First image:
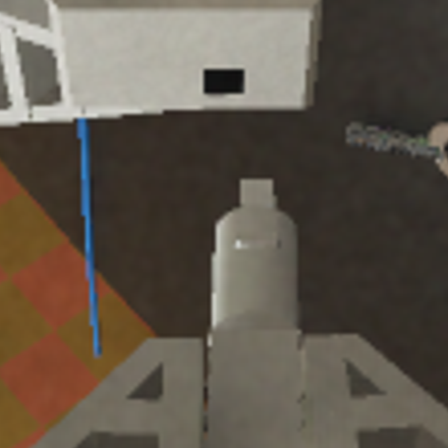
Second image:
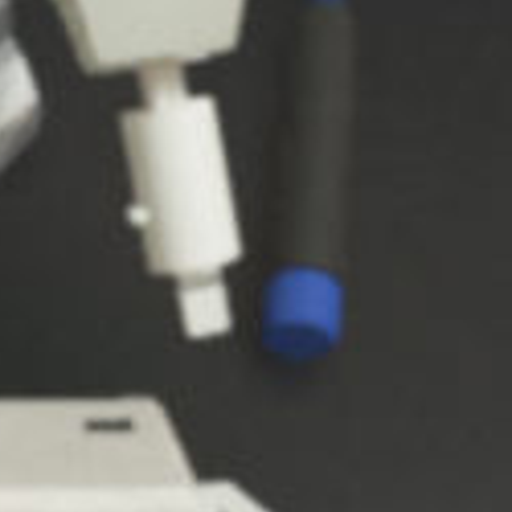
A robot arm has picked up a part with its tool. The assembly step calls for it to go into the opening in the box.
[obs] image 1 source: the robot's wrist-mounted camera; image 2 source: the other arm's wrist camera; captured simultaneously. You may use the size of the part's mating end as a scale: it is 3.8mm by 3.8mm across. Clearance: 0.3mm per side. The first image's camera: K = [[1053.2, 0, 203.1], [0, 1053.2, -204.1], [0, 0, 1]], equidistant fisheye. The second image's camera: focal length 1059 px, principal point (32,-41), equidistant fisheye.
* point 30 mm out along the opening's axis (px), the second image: (109,109)
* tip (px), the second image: (206,329)
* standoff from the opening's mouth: 8.5 mm
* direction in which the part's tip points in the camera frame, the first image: [0.05, -0.38, 0.92]
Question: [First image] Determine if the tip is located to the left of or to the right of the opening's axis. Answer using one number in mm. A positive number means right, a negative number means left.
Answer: +3.3
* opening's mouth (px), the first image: (224,81)
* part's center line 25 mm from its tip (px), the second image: (160,77)
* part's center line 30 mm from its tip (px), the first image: (253,400)
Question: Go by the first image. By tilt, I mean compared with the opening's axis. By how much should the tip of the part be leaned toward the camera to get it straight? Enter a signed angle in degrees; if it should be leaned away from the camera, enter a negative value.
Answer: 11°
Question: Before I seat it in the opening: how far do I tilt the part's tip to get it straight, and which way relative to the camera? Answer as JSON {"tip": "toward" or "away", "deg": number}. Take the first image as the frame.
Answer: {"tip": "toward", "deg": 11}
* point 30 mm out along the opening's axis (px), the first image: (228,311)
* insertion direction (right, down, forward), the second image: [0.00, 0.99, -0.15]
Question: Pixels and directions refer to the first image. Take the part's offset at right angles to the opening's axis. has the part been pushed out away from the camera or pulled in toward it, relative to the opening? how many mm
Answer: pushed out away from the camera, 9.9 mm
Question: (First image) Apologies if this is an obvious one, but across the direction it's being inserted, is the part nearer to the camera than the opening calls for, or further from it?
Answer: further
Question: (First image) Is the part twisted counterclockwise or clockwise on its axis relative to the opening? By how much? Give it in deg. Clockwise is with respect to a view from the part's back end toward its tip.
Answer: Hard to tell from this view: probably between 6° clockwise and 23° counterclockwise. A closer look or another angle would help.
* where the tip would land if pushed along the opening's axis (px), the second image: (205,412)
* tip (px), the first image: (256,190)
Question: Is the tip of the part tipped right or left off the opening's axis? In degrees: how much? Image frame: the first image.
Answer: right, 2°
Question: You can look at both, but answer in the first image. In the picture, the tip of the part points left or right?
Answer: right
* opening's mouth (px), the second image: (108,425)
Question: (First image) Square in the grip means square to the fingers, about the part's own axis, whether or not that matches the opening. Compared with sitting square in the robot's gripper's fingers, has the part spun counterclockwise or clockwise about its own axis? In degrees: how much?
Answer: Hard to tell from this view: somewhere between 17° clockwise and 12° counterclockwise. A closer look or another angle would help.
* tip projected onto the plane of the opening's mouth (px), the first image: (254,133)
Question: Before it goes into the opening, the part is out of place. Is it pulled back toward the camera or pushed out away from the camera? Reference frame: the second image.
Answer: Pushed out
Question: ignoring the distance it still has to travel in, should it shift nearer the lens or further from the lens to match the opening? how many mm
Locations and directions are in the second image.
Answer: nearer the lens, 4.8 mm
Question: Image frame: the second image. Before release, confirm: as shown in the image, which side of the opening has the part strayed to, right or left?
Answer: Right
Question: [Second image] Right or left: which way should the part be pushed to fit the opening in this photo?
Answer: It should be pushed to the left.
